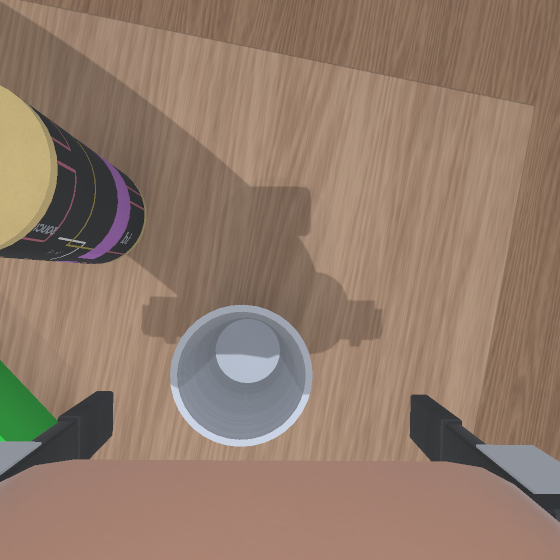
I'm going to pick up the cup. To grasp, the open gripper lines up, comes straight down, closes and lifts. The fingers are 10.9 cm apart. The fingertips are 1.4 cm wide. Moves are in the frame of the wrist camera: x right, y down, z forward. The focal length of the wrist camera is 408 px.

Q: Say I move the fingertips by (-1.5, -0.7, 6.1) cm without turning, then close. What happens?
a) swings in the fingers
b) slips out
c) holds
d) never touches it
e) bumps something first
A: c

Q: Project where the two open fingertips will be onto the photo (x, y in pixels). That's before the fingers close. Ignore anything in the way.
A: (132, 360) and (344, 363)

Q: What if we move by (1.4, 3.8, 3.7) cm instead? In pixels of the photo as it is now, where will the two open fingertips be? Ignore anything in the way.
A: (178, 470) and (415, 471)

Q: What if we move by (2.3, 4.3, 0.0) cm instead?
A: (177, 532) and (471, 531)
